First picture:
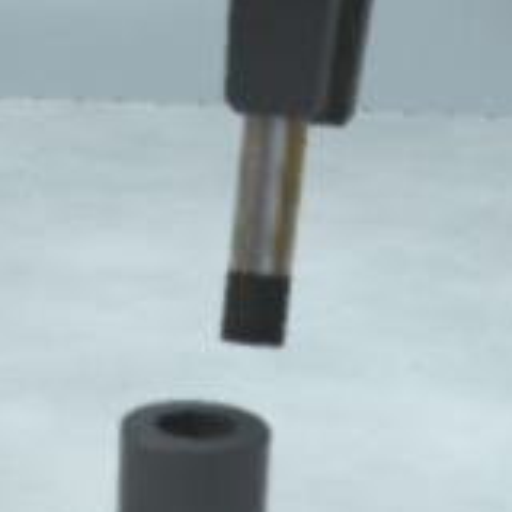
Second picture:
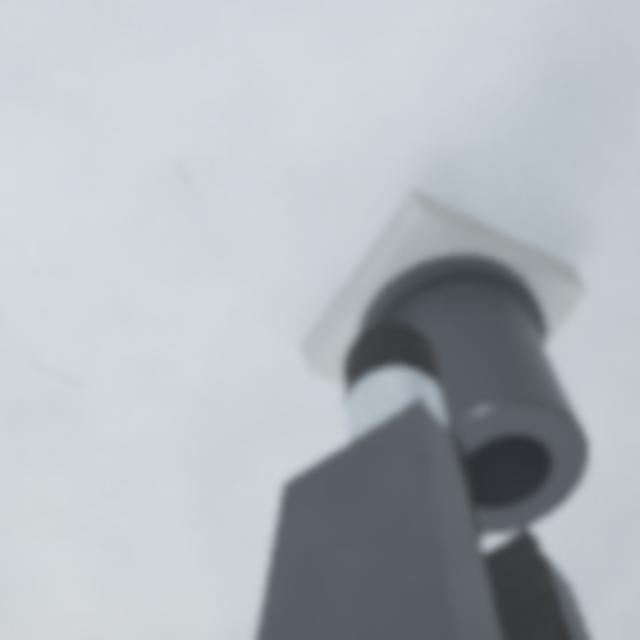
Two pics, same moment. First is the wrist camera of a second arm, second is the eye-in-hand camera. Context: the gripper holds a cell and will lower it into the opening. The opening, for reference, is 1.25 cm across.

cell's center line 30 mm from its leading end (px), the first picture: (271, 157)
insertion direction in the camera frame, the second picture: [-0.17, -0.41, 0.90]
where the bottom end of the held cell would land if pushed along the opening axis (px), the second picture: (382, 340)
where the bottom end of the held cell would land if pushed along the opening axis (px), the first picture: (250, 370)
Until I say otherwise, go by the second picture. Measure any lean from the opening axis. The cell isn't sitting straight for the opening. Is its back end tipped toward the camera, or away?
Toward
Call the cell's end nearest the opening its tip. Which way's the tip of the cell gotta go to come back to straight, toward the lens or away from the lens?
Toward
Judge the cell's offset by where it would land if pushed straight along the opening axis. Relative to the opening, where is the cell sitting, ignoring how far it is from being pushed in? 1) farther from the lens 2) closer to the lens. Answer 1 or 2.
2
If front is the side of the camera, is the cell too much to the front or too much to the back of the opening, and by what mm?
Too much to the front, 26.6 mm.
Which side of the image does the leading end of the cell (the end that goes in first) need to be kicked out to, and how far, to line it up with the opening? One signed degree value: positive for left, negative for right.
5°
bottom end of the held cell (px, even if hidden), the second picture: (390, 363)
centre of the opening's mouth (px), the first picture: (195, 424)
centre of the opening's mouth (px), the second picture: (504, 472)
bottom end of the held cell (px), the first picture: (251, 344)
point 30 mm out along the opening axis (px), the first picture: (205, 227)
